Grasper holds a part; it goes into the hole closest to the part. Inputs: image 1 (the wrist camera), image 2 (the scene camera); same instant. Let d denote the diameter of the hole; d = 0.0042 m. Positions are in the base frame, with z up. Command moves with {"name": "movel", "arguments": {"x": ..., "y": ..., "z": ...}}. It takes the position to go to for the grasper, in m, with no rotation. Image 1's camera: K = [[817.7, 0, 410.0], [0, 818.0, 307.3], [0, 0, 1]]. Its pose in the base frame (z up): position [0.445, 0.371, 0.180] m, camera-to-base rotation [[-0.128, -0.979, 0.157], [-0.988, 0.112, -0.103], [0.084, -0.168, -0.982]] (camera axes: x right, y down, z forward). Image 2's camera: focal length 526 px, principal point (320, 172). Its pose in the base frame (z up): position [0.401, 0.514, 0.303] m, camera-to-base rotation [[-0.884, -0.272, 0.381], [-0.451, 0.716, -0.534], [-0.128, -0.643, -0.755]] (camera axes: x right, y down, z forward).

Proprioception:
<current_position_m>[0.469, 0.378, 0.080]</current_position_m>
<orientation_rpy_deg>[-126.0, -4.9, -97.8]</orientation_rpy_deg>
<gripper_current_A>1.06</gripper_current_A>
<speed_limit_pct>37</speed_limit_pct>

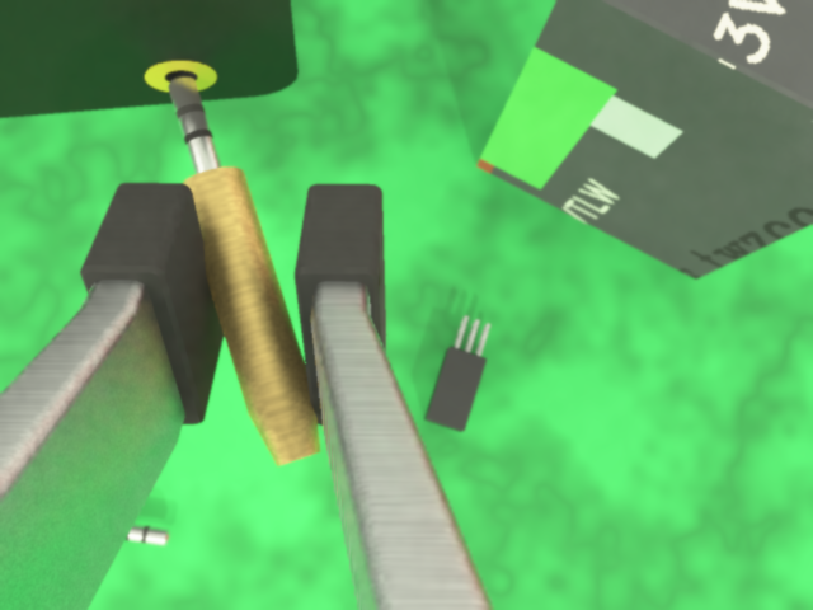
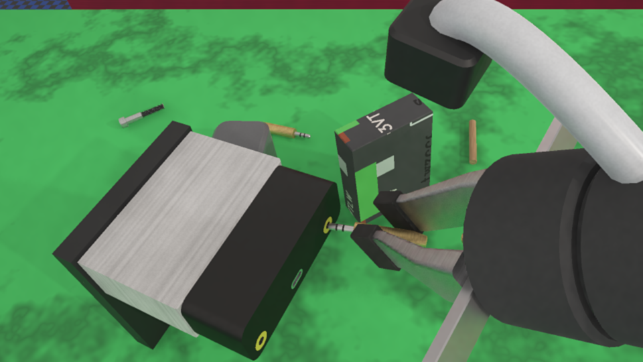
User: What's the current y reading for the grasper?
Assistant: 0.378
